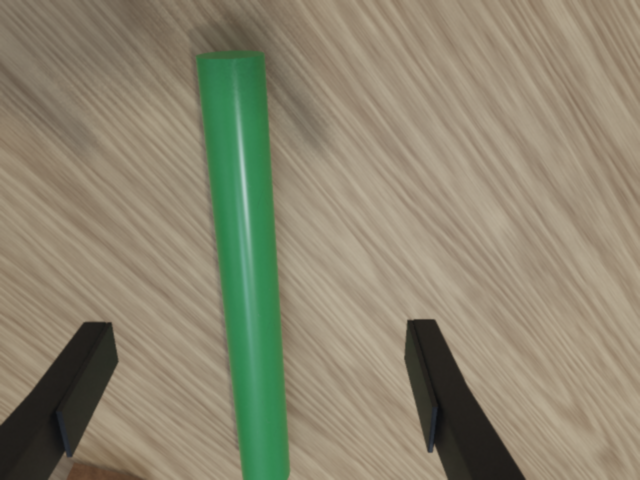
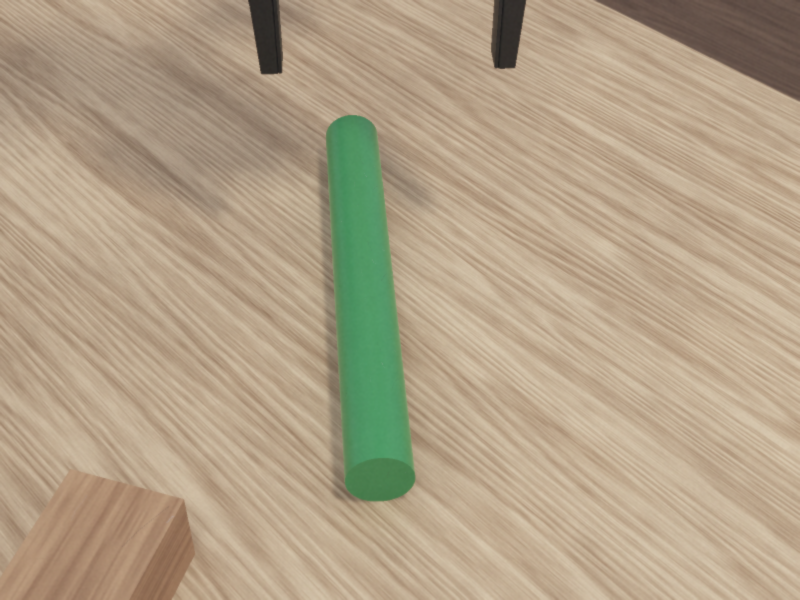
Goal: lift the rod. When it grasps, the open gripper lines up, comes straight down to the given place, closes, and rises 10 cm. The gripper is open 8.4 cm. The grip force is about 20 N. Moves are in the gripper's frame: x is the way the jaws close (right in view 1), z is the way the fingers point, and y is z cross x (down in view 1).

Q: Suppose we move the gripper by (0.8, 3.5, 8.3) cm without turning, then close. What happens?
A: It's held firmly, and lifts cleanly.
